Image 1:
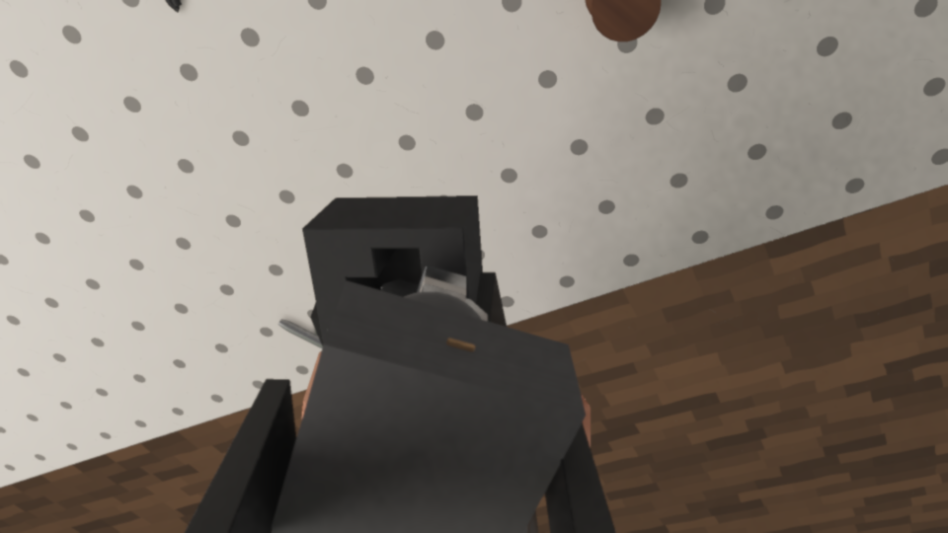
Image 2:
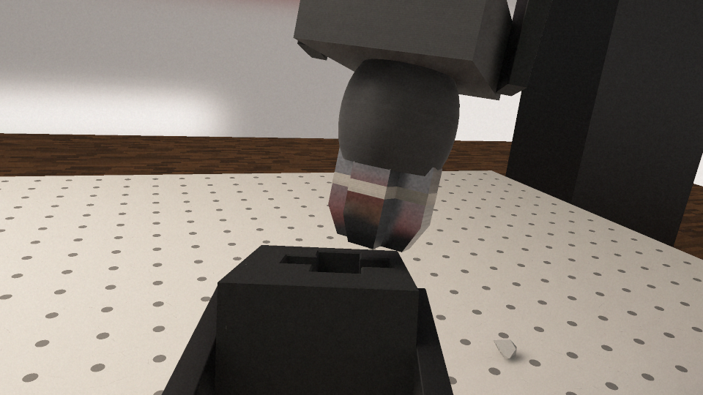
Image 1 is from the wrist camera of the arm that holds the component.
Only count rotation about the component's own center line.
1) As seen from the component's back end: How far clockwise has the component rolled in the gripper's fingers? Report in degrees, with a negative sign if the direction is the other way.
+16.5
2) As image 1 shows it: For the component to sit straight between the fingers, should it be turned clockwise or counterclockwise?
Counterclockwise
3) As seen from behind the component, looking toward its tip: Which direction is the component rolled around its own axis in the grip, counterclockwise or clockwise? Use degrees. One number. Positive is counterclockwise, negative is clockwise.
-16.5
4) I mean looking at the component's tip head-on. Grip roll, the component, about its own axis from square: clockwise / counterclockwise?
Counterclockwise
